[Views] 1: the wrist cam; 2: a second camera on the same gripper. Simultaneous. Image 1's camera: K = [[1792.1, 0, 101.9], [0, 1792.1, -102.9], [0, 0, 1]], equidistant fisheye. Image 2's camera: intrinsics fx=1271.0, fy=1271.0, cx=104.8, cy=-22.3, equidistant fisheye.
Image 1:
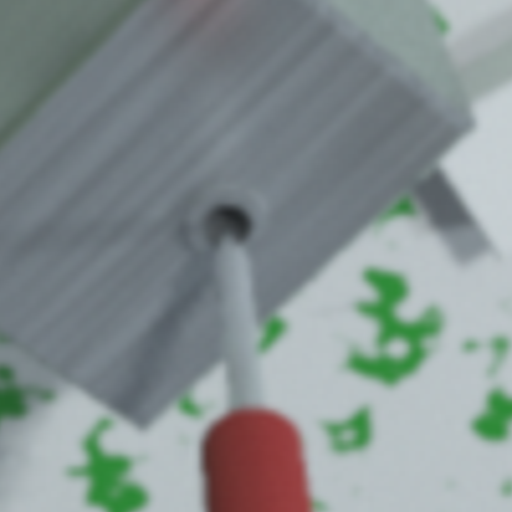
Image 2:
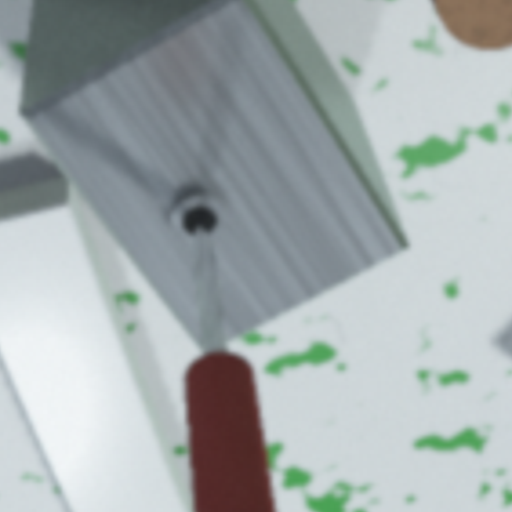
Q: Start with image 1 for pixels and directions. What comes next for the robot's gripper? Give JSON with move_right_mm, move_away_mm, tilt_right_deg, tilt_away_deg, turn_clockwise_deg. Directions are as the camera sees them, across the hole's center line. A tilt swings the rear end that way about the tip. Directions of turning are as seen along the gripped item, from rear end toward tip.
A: {"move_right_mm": 0.0, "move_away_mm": 0.0, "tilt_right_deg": 0, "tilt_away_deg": 0, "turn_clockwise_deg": 0}
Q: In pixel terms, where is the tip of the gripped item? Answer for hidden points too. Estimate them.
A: (228, 234)
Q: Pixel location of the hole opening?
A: (227, 226)
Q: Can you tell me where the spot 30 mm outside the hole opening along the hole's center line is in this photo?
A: (247, 404)
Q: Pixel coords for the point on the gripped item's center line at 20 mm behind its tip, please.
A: (240, 348)
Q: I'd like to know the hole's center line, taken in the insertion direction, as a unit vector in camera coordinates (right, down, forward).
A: [0.00, -0.36, 0.93]
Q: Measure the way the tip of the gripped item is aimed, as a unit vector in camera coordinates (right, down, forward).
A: [0.00, -0.36, 0.93]
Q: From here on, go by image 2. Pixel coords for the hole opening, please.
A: (199, 221)
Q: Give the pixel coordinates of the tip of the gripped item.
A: (200, 227)
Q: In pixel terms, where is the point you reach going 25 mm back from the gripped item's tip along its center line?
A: (213, 331)
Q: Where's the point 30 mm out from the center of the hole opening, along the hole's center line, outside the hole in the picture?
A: (214, 348)
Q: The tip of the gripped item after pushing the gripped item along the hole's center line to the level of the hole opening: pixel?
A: (199, 221)
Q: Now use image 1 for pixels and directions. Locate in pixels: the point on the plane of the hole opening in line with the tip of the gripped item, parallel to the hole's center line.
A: (227, 226)
